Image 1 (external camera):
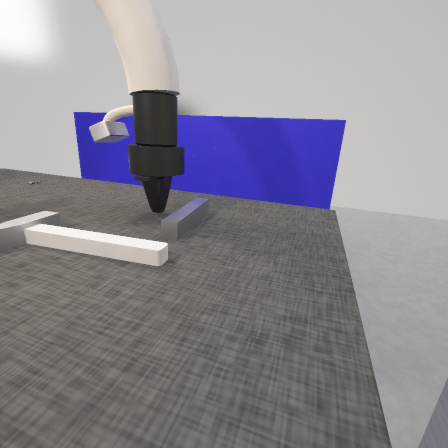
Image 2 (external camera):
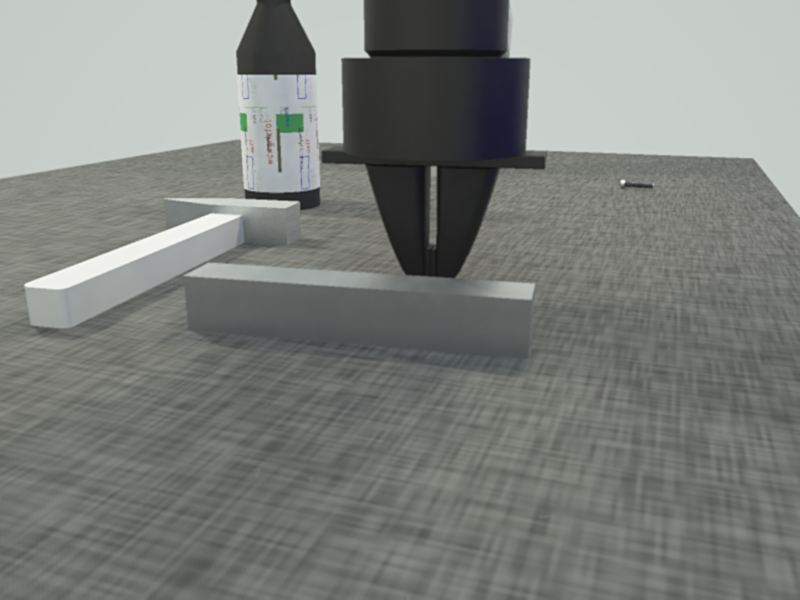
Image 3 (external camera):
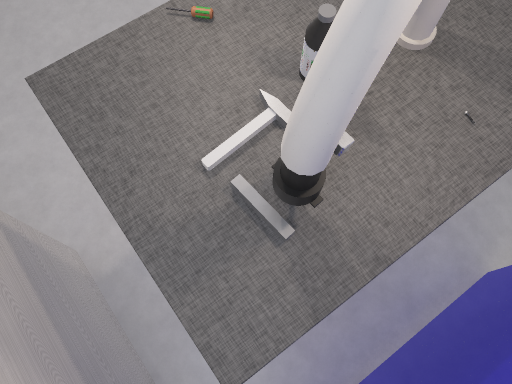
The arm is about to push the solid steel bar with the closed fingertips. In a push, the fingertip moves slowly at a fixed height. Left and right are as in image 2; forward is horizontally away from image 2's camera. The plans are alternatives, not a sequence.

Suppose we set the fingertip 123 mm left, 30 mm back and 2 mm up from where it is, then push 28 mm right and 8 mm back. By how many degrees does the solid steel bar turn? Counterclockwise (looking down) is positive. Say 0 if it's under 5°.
0

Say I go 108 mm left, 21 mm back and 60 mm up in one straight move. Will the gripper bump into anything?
No.

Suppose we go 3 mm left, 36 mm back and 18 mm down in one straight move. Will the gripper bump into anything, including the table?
Yes.

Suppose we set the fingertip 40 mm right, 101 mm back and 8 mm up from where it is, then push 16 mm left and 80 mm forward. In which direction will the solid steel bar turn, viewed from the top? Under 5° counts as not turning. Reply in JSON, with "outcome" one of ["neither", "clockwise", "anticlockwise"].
{"outcome": "anticlockwise"}

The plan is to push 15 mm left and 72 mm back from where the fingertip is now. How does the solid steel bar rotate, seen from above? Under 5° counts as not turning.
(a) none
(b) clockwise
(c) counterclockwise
b

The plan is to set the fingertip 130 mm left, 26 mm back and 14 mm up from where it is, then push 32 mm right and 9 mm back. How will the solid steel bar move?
It slides along with almost no turn.

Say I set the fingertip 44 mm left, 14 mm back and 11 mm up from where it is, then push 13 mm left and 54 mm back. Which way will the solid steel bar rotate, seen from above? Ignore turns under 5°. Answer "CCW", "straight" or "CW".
CCW

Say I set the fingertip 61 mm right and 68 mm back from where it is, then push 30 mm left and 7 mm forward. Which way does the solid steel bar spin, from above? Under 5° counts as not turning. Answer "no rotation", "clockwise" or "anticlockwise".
no rotation

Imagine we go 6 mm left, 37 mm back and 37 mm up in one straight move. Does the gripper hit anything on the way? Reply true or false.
false

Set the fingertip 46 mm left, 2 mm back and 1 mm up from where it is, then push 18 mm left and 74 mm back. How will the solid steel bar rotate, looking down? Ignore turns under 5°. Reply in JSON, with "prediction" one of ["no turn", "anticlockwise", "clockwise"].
{"prediction": "anticlockwise"}

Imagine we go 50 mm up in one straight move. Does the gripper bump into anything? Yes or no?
No

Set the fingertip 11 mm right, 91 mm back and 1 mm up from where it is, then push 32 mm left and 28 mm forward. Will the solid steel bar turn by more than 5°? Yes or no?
Yes

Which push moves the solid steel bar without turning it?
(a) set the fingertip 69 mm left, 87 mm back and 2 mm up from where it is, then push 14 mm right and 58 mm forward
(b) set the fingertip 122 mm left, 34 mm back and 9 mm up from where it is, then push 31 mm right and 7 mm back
(b)
